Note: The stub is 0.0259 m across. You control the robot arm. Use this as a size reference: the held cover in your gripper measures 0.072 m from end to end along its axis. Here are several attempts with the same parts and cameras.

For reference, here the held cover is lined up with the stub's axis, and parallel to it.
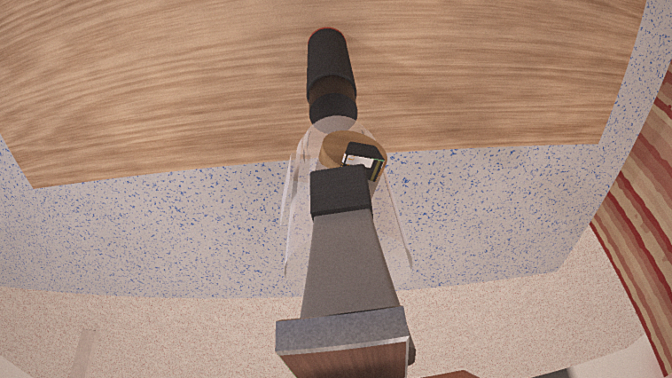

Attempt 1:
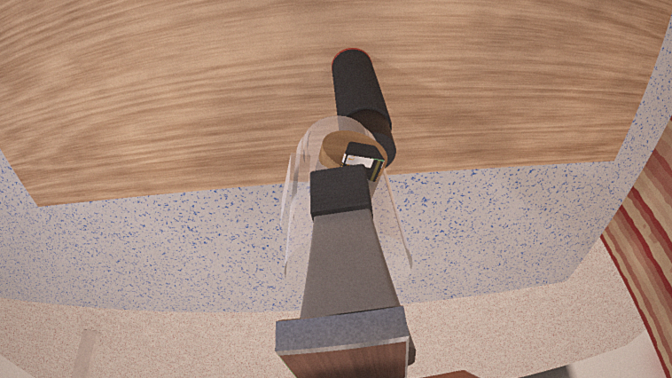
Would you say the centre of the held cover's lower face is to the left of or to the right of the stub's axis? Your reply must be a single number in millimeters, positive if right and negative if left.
-16
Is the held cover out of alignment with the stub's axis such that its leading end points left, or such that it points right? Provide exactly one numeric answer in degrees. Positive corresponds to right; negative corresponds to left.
0
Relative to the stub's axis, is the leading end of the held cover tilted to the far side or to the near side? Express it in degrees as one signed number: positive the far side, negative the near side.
1
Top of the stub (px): (370, 153)
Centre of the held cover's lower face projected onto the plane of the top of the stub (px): (335, 138)
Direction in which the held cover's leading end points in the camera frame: [-0.07, -0.70, 0.71]
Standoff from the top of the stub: 4 mm

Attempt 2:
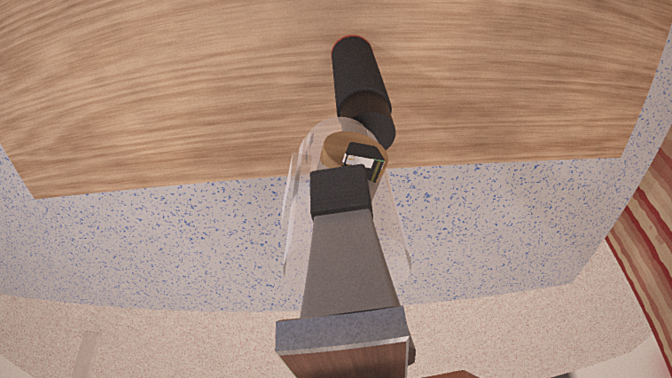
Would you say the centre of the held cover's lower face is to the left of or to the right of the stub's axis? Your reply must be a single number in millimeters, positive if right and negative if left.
-15
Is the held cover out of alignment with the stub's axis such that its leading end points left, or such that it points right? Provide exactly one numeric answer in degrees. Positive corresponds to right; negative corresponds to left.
1
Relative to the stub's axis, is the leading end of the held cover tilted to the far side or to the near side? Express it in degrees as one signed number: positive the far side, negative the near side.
0
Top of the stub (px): (369, 135)
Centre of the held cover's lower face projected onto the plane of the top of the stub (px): (338, 140)
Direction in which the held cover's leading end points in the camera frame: [-0.05, -0.69, 0.72]
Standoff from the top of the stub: 4 mm

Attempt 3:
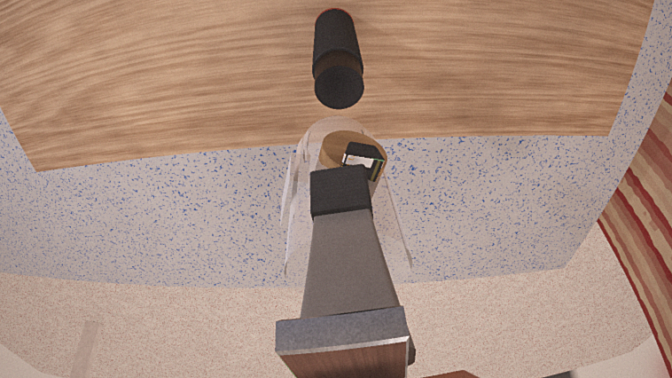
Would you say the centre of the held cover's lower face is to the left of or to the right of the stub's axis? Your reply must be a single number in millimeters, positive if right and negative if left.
-3
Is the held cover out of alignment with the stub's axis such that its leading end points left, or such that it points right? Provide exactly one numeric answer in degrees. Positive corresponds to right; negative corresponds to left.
-1
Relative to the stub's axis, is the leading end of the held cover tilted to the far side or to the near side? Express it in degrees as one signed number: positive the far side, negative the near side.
0
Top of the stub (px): (339, 88)
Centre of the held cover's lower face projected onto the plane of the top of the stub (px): (334, 110)
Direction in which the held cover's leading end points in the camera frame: [-0.07, -0.70, 0.71]
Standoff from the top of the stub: 30 mm
